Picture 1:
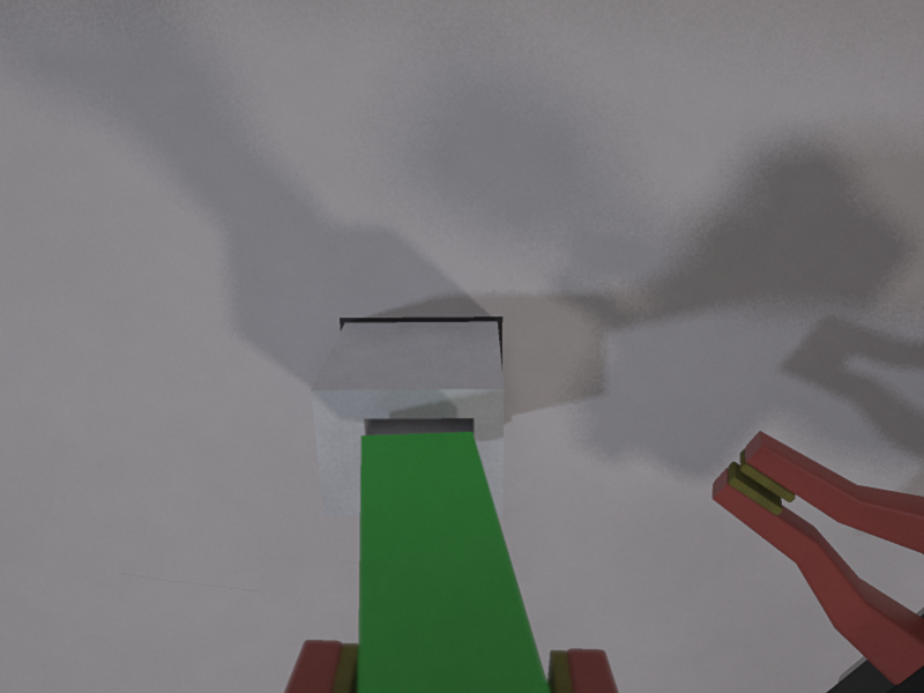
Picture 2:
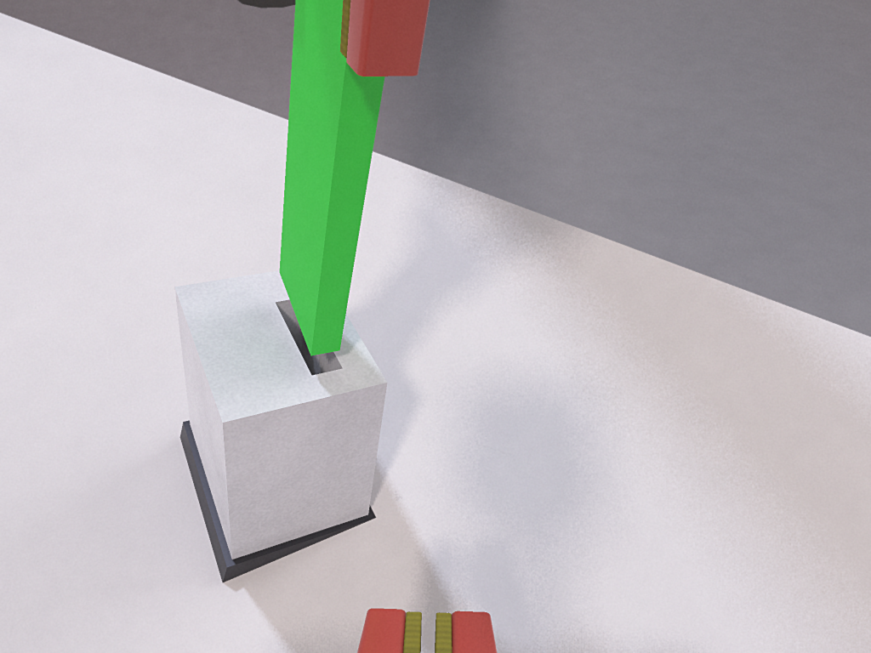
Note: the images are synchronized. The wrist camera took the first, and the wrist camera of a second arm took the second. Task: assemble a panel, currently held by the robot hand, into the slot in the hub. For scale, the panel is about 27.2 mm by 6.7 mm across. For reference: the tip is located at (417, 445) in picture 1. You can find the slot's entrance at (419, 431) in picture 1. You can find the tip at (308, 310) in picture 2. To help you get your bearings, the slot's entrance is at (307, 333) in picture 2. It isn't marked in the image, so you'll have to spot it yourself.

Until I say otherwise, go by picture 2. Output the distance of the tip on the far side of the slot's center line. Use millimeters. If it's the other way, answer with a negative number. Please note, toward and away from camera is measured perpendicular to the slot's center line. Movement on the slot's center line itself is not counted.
0.0
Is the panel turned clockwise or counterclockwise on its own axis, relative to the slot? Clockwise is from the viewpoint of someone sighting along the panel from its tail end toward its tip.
clockwise
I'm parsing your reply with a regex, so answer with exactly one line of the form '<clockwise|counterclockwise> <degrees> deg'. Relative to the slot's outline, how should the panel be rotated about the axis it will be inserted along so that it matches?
counterclockwise 2.4 deg
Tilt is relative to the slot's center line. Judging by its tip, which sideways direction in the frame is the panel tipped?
Left
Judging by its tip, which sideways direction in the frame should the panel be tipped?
Right
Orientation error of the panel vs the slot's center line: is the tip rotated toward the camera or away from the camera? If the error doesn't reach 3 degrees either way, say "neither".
away
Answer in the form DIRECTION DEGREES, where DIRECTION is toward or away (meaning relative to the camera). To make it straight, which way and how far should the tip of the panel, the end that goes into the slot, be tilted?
toward 7.6
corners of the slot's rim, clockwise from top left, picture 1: (363, 418), (474, 418), (474, 444), (365, 444)
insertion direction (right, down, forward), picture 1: [0.02, -0.37, 0.93]
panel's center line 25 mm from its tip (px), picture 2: (317, 228)
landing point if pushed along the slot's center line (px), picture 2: (307, 333)
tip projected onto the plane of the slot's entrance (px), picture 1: (419, 431)
